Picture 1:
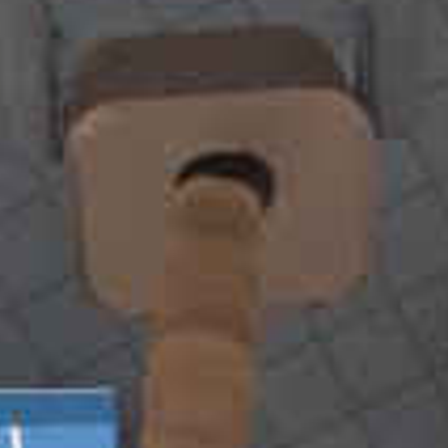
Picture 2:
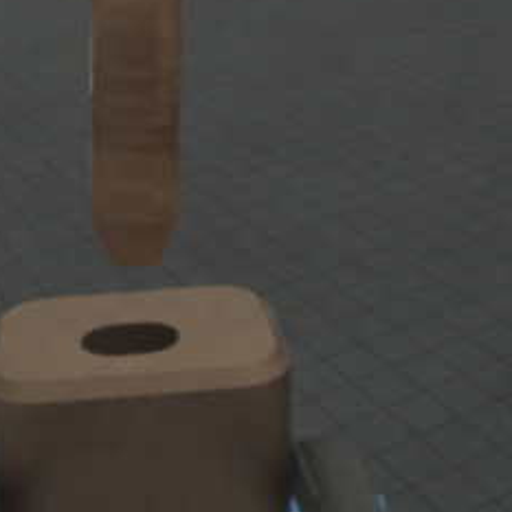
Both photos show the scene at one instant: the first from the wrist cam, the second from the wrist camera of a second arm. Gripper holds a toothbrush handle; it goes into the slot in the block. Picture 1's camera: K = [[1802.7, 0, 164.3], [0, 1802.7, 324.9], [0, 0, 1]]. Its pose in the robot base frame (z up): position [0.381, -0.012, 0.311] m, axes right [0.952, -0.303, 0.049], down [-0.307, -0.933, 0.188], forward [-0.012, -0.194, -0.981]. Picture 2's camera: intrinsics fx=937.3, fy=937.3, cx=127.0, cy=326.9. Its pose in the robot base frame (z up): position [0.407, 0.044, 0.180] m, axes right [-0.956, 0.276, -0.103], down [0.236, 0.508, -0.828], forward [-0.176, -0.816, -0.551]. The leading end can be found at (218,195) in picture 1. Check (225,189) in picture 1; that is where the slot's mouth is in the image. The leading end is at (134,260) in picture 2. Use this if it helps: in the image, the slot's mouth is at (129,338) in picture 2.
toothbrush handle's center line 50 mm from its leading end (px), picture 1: (200,385)
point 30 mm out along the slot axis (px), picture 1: (243,280)
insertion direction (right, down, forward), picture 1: [-0.02, -0.34, 0.94]
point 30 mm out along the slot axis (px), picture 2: (107,50)
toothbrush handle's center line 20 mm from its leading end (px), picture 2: (136,55)
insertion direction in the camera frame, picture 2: [0.07, 0.91, 0.42]
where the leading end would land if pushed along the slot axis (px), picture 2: (140,346)
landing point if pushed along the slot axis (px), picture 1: (214,170)
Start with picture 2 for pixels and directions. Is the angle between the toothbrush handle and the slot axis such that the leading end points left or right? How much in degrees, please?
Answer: left, 4.4°
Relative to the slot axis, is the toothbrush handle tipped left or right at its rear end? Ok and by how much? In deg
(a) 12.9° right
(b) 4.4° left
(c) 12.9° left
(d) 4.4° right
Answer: d
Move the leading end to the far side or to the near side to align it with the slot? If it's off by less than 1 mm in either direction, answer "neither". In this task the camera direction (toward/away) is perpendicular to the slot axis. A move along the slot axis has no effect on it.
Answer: far side
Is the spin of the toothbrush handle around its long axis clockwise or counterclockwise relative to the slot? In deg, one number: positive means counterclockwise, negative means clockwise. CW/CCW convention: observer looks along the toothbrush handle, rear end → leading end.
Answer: -13.2
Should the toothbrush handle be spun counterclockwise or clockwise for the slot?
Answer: Counterclockwise
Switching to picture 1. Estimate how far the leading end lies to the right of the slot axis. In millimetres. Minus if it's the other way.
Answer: -0.8
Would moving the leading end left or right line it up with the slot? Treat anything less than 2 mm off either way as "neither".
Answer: neither
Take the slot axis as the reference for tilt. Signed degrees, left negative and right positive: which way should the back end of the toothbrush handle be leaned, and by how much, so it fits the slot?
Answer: +4.4°
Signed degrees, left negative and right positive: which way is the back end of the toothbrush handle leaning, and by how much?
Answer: -4.4°
